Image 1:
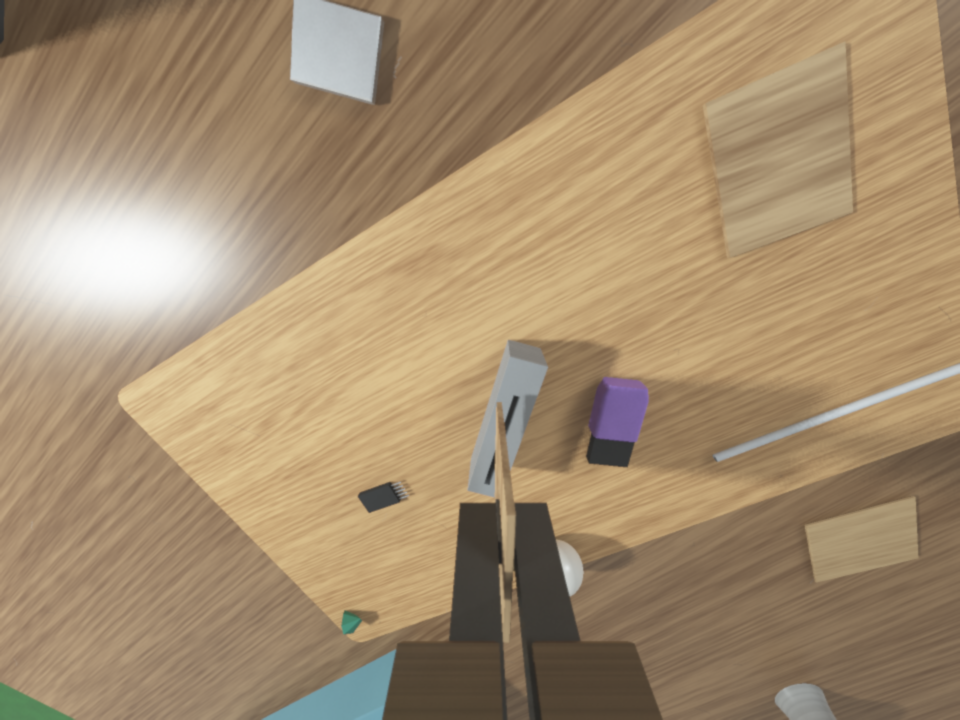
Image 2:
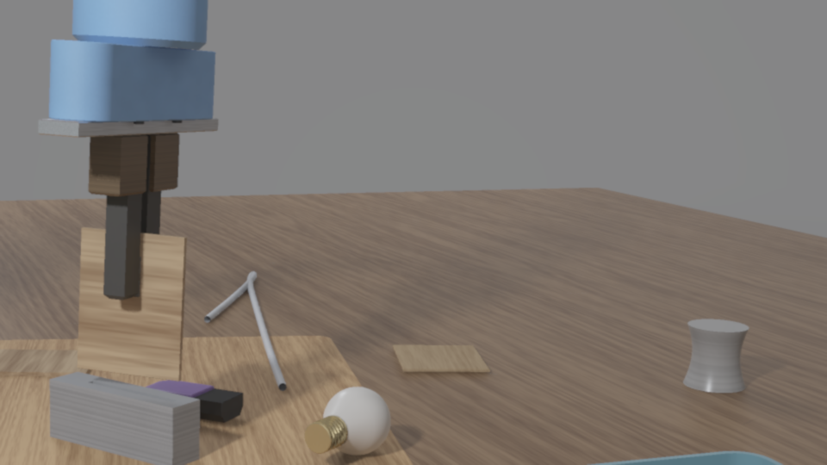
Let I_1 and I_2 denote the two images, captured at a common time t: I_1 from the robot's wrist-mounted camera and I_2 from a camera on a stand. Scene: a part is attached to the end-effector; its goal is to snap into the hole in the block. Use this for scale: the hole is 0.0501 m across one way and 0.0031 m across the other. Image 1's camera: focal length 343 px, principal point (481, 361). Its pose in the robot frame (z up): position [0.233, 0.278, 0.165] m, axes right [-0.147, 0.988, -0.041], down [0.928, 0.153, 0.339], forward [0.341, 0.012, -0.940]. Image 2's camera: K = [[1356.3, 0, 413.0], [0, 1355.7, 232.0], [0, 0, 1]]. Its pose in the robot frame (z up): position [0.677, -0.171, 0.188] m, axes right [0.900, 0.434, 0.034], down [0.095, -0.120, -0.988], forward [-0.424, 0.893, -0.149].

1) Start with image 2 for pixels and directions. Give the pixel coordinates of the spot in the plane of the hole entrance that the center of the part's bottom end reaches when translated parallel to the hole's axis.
(128, 391)
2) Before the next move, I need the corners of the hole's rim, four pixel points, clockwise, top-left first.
(87, 382), (92, 381), (177, 400), (172, 401)
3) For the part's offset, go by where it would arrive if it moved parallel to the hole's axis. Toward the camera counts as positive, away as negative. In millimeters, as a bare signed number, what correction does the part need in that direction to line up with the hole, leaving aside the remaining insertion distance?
-1.1
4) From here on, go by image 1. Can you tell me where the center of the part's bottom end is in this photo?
(498, 451)
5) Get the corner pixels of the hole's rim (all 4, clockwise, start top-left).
(513, 395), (520, 396), (490, 485), (483, 483)
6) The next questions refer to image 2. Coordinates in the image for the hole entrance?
(131, 391)
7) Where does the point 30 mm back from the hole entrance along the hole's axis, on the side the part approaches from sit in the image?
(131, 323)
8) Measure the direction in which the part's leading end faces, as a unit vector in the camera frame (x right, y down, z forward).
[-0.06, 0.99, 0.11]
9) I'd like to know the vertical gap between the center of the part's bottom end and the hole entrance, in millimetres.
8.0 mm
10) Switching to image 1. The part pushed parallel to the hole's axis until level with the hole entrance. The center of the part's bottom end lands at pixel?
(497, 441)
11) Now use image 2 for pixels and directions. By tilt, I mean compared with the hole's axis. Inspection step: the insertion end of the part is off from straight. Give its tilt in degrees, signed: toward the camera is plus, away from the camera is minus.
2°
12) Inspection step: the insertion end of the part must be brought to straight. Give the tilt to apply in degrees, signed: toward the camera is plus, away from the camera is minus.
-2°
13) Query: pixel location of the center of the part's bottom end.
(128, 374)
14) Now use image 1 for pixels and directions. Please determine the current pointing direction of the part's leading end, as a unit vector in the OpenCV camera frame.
[0.00, -0.35, 0.94]
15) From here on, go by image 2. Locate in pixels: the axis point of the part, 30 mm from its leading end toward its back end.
(131, 306)
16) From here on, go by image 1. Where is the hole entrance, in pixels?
(501, 442)
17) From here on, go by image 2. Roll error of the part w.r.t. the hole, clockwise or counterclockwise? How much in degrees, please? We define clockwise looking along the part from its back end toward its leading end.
Counterclockwise, 15°
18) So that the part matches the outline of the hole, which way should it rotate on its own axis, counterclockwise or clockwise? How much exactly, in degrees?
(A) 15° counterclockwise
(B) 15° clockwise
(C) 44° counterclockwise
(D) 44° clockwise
B
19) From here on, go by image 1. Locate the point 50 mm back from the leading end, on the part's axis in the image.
(505, 547)
